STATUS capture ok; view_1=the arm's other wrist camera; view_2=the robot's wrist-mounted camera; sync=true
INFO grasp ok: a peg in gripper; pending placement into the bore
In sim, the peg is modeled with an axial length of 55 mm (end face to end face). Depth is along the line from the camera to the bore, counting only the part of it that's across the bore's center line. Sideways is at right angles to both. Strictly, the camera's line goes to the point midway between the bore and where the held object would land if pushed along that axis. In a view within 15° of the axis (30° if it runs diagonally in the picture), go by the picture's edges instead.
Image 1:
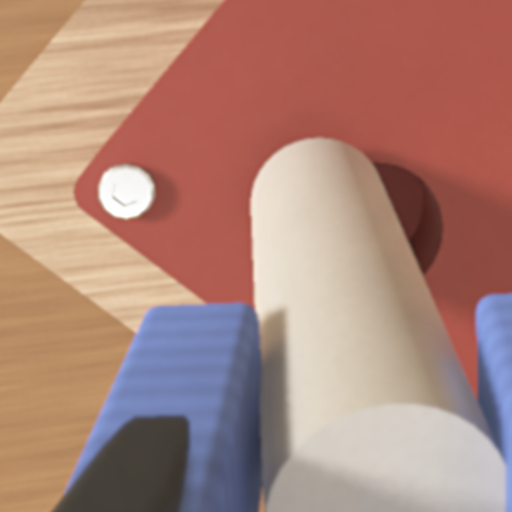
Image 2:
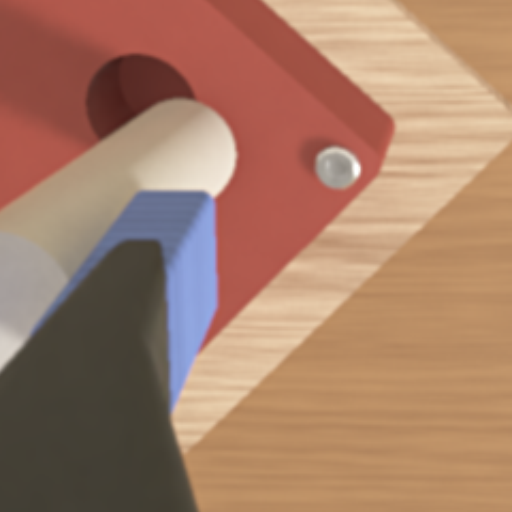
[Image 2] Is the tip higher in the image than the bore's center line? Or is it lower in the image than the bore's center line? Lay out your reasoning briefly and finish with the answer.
Tip at (182, 151), bore at (141, 109)
Gap along the axis ≈ 3.3 mm
Pushed straight in, it lands at (189, 143)
Its miss has a component of 31.9 px down in the image
Scale that way ≈ 6.18 px/mm
Offset = 31.9 / 6.18 = 5.2 mm
Answer: Lower

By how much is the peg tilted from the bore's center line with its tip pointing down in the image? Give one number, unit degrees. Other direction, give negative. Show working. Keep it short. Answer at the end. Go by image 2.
Tip at (182, 151)
50 mm back along its center line: (25, 287)
If it were straight, that would be at (27, 337)
The difference has a component of 48.6 px up in the image
At about 8.6 px/mm, that's 48.6 / 8.6 = 5.7 mm
Its back end leans asin(5.7 / 50) = 7° that way, so its tip points down in the image
Answer: 7
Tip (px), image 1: (317, 201)
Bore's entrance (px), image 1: (374, 230)
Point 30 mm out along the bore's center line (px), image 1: (419, 321)
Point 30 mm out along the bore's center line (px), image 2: (54, 193)
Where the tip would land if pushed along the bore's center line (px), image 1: (315, 194)

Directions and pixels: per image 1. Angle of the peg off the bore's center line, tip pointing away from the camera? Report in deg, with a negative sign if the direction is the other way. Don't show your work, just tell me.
-6

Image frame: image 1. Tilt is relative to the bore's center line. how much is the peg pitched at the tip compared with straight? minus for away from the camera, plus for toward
+6°
